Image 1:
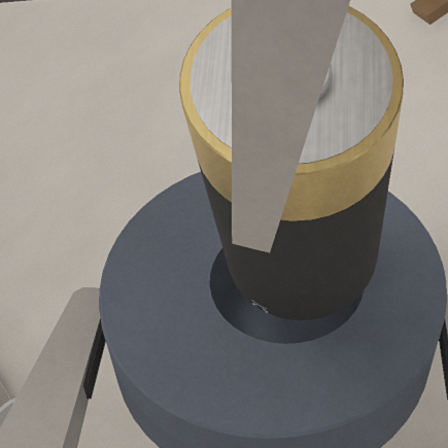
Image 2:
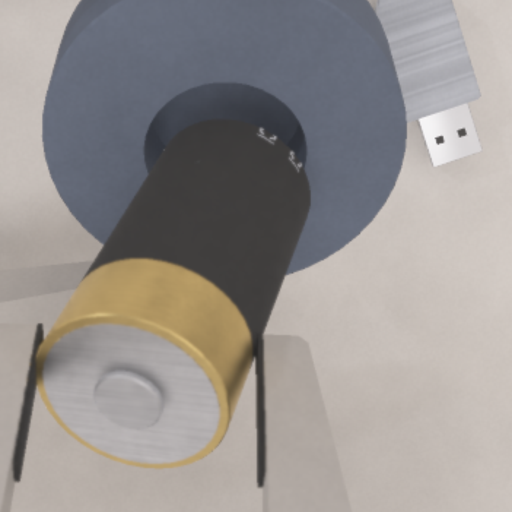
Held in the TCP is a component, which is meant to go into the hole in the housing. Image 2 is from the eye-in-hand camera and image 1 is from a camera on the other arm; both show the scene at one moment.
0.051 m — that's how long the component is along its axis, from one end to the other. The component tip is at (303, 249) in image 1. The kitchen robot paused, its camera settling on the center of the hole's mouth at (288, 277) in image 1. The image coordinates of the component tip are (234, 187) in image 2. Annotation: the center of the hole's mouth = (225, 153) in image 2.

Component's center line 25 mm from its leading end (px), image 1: (298, 179)
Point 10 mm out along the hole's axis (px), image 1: (289, 241)
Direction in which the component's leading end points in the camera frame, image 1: [-0.07, 0.47, 0.88]
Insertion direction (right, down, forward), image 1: [-0.10, 0.69, 0.72]
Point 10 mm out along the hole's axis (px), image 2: (225, 187)
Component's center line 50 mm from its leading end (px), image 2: (130, 396)
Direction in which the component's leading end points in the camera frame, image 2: [0.20, -0.52, 0.83]
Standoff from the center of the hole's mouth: 7 mm
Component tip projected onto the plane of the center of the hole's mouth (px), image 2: (234, 165)
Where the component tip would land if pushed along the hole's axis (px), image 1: (301, 272)

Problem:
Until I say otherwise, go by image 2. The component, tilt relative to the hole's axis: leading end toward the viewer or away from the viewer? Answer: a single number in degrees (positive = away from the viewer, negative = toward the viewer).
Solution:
1.2

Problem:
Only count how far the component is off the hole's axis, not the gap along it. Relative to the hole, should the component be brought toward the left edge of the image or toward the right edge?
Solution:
It should be brought toward the left edge.

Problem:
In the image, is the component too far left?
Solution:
No

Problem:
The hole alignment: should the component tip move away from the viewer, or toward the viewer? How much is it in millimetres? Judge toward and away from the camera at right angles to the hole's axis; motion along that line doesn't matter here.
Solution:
Toward, 2 mm

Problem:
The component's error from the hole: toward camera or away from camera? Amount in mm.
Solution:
Away from camera, 2 mm.

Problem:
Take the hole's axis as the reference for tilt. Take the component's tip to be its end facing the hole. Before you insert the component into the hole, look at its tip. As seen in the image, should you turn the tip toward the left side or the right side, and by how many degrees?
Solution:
The left side, 15.6 degrees

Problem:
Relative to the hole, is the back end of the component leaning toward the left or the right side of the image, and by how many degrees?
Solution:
Toward the left side, 15.6 degrees

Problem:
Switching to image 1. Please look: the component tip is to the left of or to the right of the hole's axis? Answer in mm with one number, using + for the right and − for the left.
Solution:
2

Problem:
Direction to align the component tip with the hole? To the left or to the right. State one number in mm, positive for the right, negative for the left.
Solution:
-2
